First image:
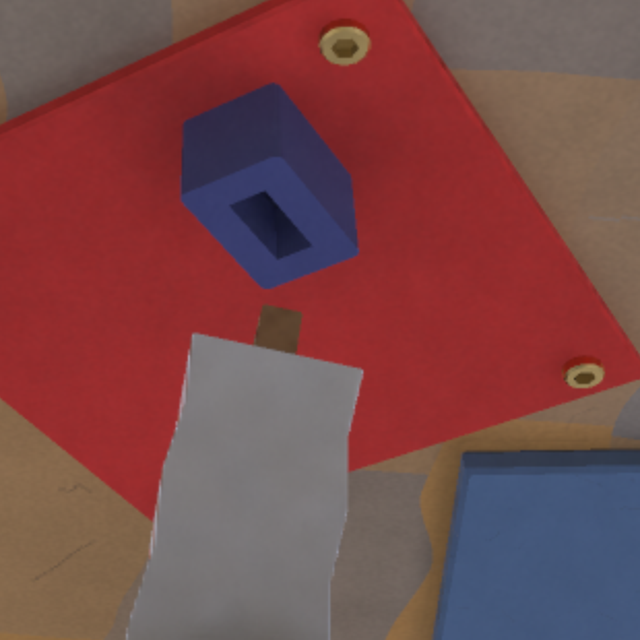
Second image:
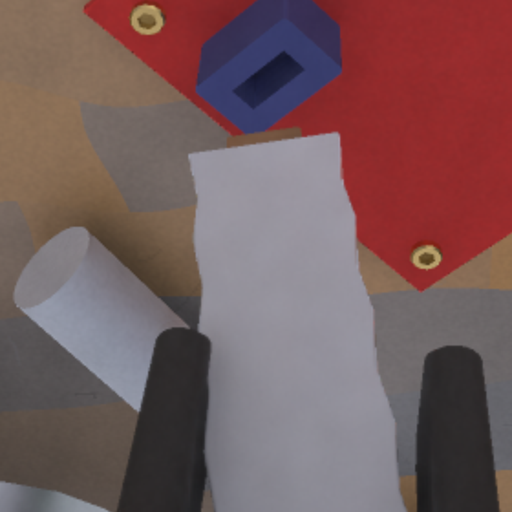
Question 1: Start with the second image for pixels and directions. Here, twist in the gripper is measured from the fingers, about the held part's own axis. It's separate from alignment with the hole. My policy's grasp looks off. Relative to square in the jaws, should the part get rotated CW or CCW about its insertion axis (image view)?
CW
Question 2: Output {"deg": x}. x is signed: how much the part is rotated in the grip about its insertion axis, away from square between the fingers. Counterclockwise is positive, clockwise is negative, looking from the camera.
{"deg": 6}
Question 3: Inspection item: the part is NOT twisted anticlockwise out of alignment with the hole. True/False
True
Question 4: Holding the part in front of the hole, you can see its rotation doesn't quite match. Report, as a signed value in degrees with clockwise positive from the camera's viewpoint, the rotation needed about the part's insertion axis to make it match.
-38 degrees
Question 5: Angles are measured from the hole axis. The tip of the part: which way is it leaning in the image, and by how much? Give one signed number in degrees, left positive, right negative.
7°
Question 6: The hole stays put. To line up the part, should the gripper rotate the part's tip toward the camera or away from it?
Rotate the tip 8° away from the camera.
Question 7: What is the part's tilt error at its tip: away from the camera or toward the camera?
The tip is off by 8° toward the camera.
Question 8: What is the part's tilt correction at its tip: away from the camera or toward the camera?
The tip needs 8° away from the camera.
